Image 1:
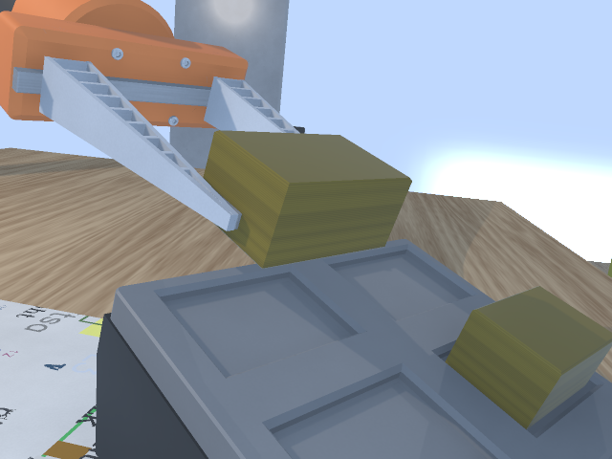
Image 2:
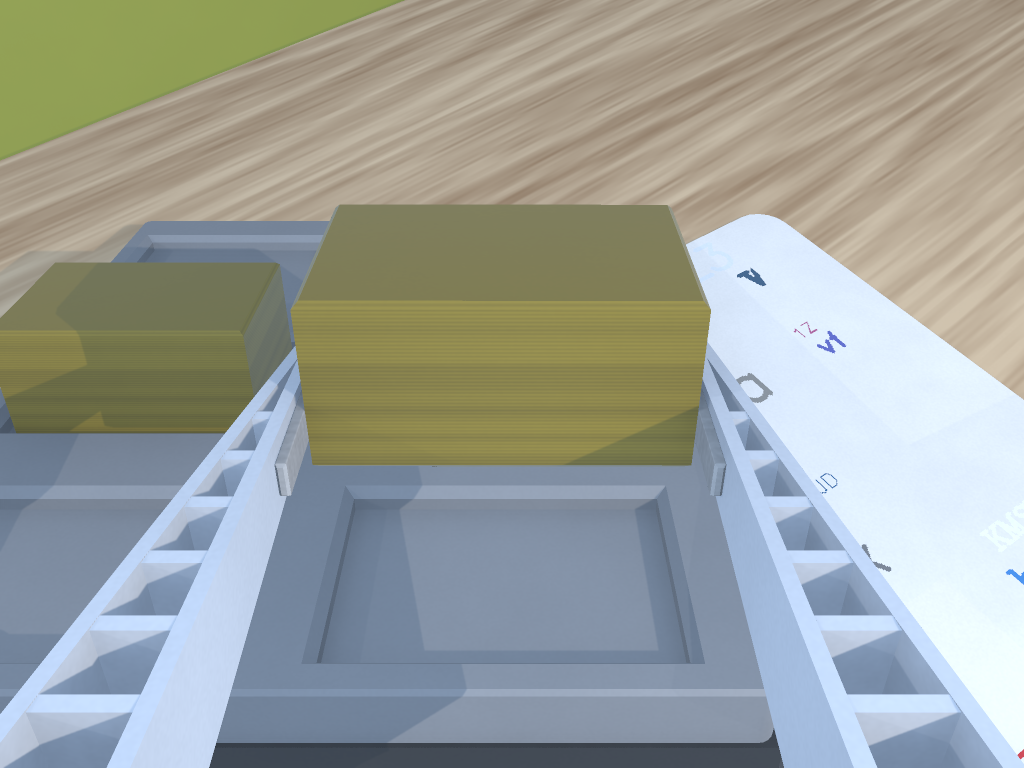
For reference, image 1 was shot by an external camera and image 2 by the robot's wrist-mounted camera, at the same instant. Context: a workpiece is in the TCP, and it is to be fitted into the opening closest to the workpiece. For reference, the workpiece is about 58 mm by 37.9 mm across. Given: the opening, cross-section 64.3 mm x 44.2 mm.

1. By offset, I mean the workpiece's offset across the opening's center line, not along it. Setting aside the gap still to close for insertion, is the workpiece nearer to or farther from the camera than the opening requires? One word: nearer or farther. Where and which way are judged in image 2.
farther
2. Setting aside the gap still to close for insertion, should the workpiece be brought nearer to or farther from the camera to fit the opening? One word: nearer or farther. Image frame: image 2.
nearer
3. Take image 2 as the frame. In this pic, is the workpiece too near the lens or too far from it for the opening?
Too far
